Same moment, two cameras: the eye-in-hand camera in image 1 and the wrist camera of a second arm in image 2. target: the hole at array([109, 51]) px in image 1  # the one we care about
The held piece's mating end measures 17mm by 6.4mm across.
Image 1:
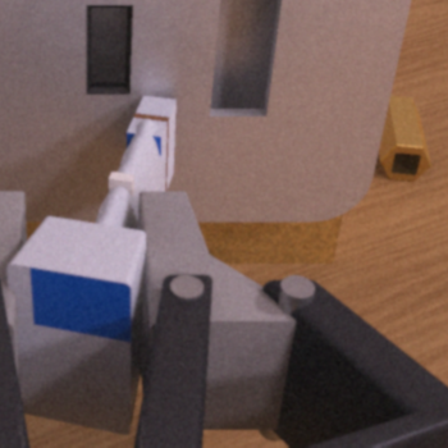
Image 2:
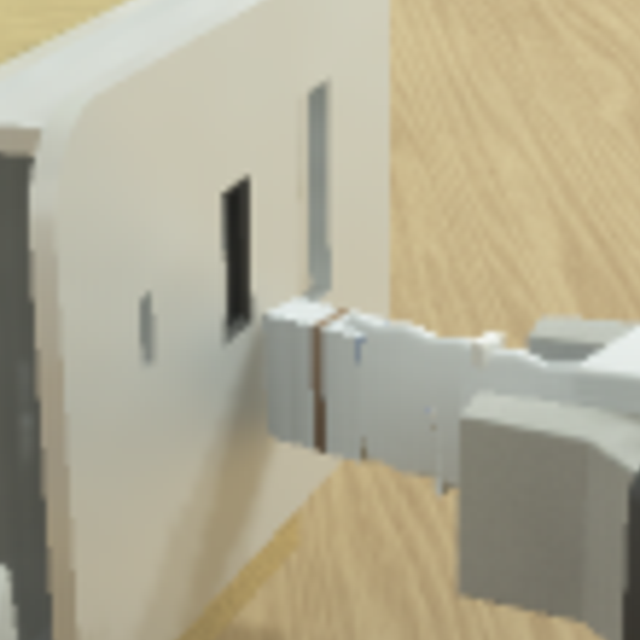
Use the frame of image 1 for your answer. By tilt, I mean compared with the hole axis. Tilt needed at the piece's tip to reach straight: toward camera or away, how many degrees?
Toward, 3°

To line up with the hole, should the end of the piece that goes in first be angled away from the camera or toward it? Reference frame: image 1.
toward

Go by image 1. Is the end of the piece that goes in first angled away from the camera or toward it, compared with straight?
away

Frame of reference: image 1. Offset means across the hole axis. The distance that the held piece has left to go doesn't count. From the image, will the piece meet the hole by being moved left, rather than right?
Yes

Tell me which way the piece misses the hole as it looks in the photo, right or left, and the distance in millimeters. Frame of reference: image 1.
Right, 8 millimeters

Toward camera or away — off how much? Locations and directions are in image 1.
19 mm away from the camera.

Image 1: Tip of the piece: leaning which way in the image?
Right
